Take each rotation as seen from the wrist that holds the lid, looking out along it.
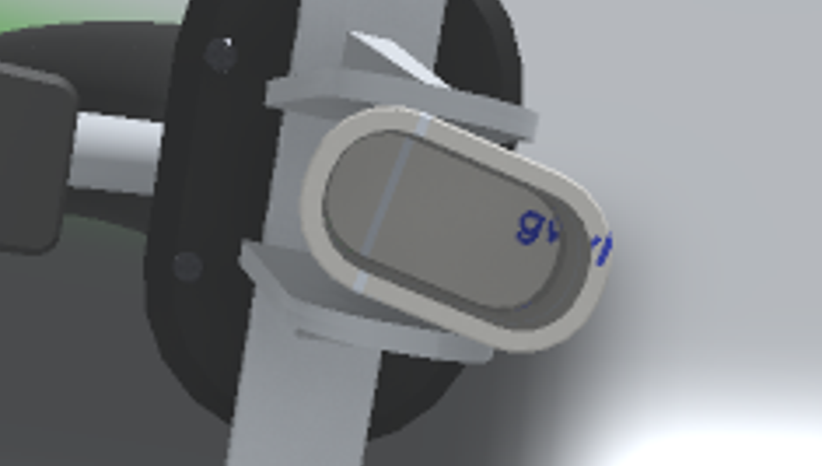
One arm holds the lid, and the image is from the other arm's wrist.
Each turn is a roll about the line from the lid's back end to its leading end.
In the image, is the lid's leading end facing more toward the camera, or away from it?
toward
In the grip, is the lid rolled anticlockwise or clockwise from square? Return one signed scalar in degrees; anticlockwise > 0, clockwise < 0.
11
